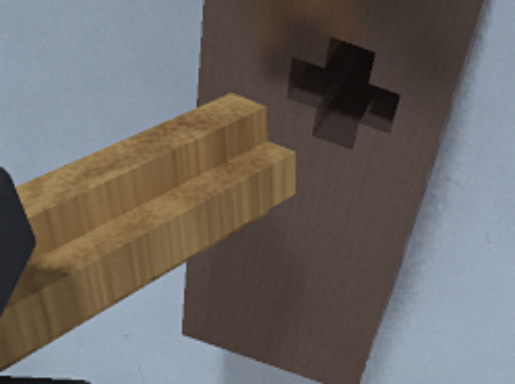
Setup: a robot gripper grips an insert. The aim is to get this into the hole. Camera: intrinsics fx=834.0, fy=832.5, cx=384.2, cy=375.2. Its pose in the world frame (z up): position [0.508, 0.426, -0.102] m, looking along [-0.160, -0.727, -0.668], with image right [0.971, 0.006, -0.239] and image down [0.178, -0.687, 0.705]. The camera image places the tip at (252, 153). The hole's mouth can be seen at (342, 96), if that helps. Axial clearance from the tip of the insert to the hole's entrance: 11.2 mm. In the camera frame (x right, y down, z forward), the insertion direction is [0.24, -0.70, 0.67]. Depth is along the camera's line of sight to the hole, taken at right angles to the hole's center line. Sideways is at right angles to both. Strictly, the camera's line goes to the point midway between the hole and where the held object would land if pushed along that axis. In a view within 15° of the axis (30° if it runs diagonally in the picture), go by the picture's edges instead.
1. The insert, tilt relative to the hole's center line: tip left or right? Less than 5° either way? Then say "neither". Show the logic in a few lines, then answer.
Tip at (252, 153)
20 mm back along its center line: (117, 223)
If it were straight, that would be at (182, 260)
The difference has a component of 76.5 px left
At about 10.66 px/mm, that's 76.5 / 10.66 = 7.2 mm
Its tail end leans asin(7.2 / 20) = 21° that way, so its tip points right
=> Right

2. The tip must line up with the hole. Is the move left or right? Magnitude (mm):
5.2 mm right

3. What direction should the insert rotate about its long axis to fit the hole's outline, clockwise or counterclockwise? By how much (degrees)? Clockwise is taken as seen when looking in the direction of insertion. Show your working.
Across its tip, its midline runs from (250, 98) to (254, 204)
Matched to the hole, that would run from (260, 103) to (246, 199)
So it's rolled about 12° counterclockwise
=> 12° clockwise

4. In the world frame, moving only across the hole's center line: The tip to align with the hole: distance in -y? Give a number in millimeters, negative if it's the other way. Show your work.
Move right ≈ 5.2 mm, along [0.86, -0.52, 0.00]
Move away from the camera ≈ -5.8 mm, along [-0.52, -0.86, 0.00]
y: 5.2 × -0.52 + -5.8 × -0.86 = 2.3 mm
=> -2.3

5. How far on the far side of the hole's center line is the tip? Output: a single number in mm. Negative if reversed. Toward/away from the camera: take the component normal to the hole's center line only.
+5.8

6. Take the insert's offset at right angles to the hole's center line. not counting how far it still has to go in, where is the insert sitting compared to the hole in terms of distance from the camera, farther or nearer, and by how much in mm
farther, 5.8 mm

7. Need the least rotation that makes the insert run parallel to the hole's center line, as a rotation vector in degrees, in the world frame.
[6, 21, 0]

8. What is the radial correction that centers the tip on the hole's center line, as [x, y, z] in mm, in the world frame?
[7.5, 2.2, 0.0]

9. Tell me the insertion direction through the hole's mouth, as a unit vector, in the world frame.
[0.00, 0.00, -1.00]

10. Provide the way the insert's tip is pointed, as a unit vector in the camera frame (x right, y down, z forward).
[0.56, -0.52, 0.64]

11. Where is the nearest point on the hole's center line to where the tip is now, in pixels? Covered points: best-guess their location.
(314, 144)

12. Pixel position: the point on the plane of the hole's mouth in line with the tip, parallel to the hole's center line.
(284, 105)
